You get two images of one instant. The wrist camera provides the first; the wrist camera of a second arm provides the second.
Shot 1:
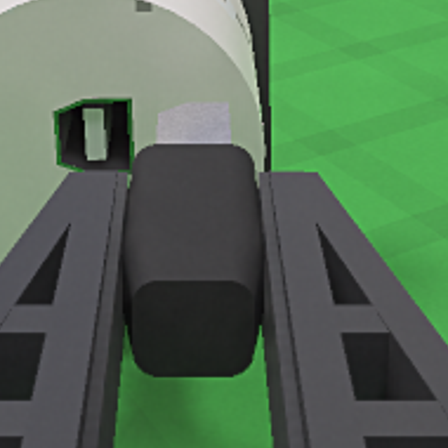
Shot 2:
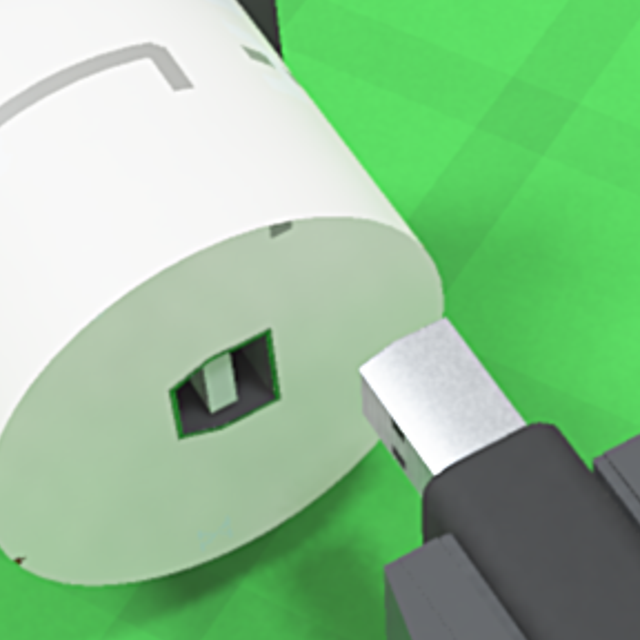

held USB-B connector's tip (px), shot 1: (193, 136)
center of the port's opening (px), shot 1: (94, 137)
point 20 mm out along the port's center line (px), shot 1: (77, 229)
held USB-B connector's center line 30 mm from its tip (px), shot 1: (193, 301)
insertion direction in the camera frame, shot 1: [0.00, -0.31, 0.95]
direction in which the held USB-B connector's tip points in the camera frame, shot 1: [0.00, -0.31, 0.95]
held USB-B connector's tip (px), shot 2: (402, 368)
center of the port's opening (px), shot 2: (224, 389)
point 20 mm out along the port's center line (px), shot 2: (356, 584)
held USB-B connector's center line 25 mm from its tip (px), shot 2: (583, 617)
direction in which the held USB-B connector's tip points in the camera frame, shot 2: [-0.54, -0.67, 0.51]
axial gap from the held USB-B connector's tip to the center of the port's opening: 0.77 cm
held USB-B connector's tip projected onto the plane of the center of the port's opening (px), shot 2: (351, 298)
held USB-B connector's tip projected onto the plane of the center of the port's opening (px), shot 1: (193, 106)
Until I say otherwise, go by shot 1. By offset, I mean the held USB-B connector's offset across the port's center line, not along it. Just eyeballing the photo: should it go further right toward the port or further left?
It should go further left.
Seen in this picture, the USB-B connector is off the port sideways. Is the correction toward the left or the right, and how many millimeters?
Toward the left, 10.7 mm
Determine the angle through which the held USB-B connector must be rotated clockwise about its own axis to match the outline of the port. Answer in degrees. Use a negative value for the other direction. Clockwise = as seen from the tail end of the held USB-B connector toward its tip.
-1.9
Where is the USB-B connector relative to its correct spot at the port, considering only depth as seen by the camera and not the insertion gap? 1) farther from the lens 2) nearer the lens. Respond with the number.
2
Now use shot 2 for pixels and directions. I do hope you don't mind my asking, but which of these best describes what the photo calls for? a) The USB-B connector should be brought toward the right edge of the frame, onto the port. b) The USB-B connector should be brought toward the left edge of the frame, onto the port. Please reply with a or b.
b
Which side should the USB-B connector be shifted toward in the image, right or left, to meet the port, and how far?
Left, 11.7 mm
